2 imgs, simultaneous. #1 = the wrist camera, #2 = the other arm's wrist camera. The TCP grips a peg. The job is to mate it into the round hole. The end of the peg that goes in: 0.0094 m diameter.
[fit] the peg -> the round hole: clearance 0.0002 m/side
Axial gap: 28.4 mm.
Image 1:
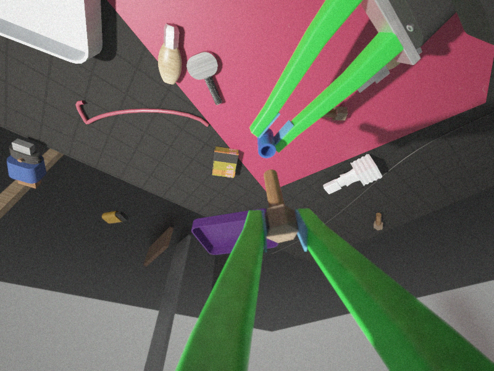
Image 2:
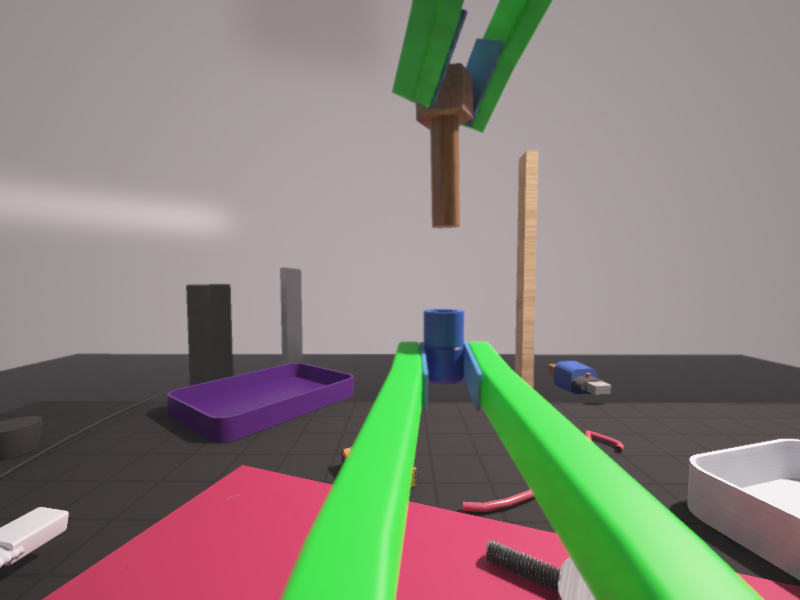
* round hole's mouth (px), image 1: (266, 151)
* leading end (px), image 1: (270, 174)
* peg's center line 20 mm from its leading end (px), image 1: (274, 196)
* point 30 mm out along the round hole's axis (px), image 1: (269, 177)
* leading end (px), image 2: (445, 226)
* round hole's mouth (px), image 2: (443, 310)
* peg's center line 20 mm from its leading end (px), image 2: (445, 165)
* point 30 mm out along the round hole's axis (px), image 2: (444, 222)
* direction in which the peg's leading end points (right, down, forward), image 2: [0.03, 0.99, 0.11]
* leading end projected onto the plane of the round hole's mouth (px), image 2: (445, 310)
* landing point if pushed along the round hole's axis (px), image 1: (267, 149)
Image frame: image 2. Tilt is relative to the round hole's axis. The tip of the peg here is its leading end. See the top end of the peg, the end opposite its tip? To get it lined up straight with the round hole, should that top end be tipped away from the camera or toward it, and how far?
Away from the camera, 3.2 degrees.
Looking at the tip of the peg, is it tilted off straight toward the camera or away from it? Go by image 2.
Away
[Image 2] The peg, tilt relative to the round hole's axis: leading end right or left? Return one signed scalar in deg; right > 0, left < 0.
+1.1
